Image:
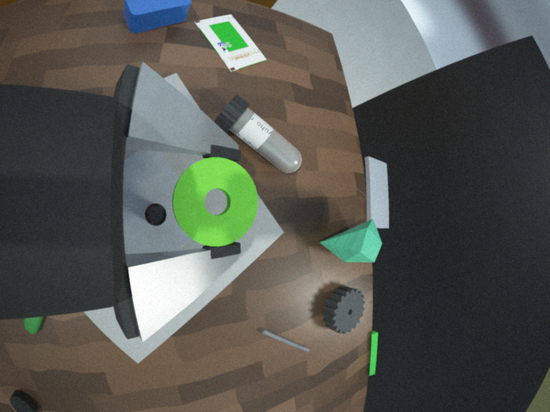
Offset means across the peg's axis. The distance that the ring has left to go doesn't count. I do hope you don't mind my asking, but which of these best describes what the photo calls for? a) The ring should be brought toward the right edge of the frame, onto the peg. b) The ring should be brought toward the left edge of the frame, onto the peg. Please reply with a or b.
b
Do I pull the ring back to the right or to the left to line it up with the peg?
left
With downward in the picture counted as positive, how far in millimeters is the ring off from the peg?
-6.8 mm
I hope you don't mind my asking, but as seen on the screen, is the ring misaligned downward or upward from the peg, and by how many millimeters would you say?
Upward, 6.8 mm
